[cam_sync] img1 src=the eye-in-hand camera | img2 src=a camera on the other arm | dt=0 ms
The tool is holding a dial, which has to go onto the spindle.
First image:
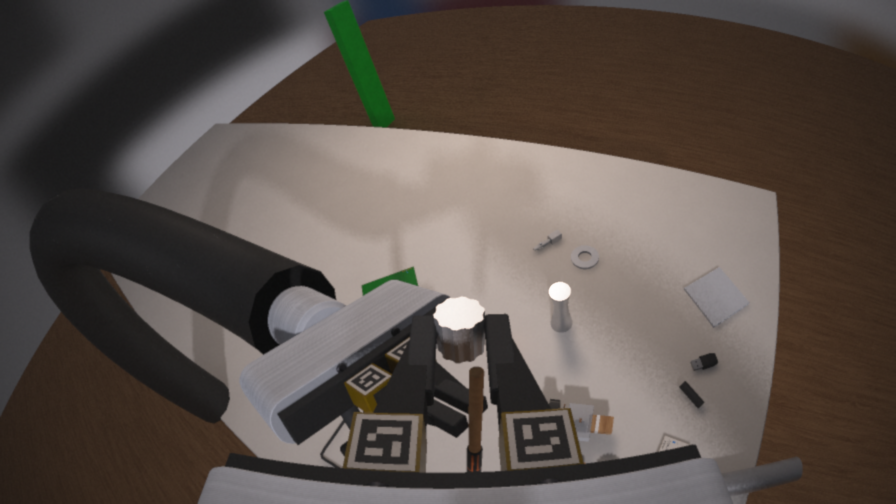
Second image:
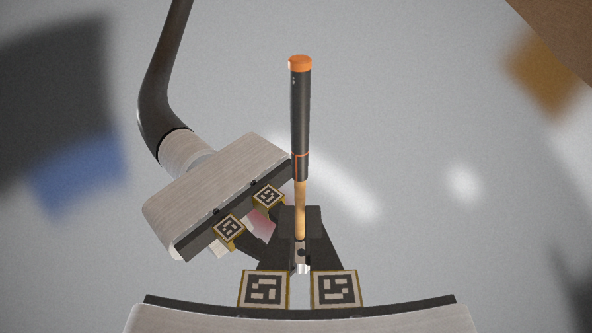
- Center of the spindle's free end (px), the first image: (476, 370)
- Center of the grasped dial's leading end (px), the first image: (461, 346)
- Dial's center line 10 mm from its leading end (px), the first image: (460, 323)
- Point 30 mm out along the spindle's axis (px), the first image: (477, 300)
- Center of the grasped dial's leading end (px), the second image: (301, 252)
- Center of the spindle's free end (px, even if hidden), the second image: (299, 236)
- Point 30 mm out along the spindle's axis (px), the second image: (299, 258)
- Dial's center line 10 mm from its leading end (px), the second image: (300, 259)
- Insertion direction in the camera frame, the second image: [0.00, -0.71, -0.71]
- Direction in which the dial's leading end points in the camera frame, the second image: [0.03, -0.72, -0.69]
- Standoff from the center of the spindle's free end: 7 mm
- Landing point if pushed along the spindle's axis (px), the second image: (301, 247)
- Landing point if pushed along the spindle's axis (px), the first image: (461, 359)
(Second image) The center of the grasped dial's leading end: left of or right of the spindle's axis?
Right
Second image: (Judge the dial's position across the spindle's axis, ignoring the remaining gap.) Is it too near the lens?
Yes
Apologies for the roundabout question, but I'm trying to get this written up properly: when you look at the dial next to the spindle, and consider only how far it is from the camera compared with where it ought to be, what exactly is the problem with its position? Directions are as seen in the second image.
It's too close to the camera
